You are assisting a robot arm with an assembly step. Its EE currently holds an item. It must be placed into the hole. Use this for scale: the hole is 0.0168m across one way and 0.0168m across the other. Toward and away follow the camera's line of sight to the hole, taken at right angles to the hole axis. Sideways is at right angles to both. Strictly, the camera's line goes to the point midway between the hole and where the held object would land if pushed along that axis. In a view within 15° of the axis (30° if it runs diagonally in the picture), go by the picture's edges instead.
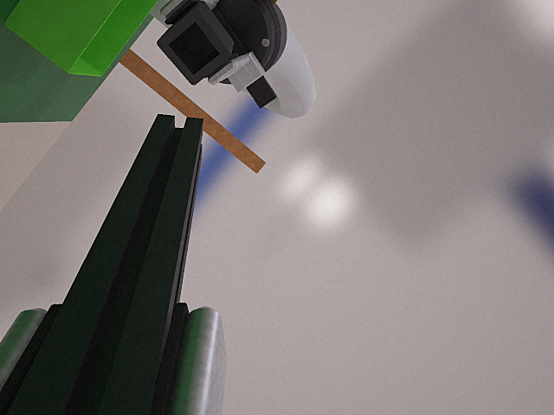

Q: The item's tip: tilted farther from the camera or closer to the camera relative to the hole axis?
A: Farther

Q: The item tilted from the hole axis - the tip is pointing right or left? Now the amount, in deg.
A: Left, 1.2°

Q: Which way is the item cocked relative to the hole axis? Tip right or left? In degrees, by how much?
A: Left, 1.2°

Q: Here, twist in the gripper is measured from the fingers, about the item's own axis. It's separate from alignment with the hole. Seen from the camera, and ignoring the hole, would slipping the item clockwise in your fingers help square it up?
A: No

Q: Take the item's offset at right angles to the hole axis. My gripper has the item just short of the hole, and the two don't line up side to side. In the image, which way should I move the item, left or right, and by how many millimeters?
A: Left, 9 mm

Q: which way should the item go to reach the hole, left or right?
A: left

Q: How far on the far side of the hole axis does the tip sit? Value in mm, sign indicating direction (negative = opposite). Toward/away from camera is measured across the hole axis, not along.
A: 10
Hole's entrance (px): (194,49)
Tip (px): (180,136)
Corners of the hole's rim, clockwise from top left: (168,44), (195,21), (219,54), (193,74)
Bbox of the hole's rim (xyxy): [168, 21, 219, 74]
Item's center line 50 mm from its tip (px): (155,220)
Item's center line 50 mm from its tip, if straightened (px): (144,233)
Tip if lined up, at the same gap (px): (166,100)
